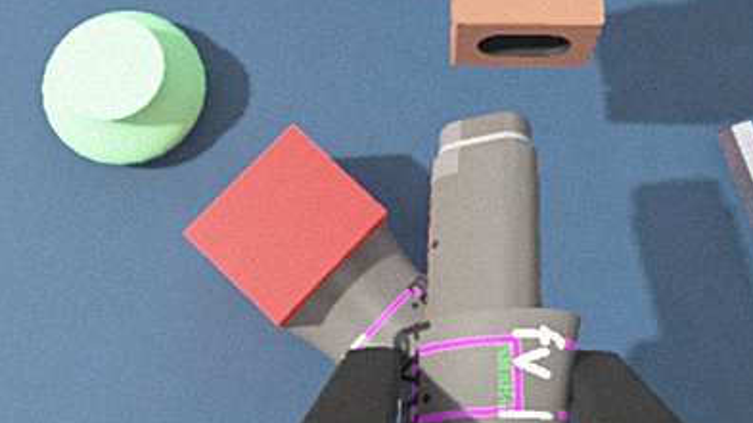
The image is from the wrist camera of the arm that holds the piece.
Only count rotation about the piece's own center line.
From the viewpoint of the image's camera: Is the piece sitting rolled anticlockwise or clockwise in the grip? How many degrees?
anticlockwise, 26°

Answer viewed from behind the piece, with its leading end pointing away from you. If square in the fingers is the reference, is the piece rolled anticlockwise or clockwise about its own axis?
anticlockwise

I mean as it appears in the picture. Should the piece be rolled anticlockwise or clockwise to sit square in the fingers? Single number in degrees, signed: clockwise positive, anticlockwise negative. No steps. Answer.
26
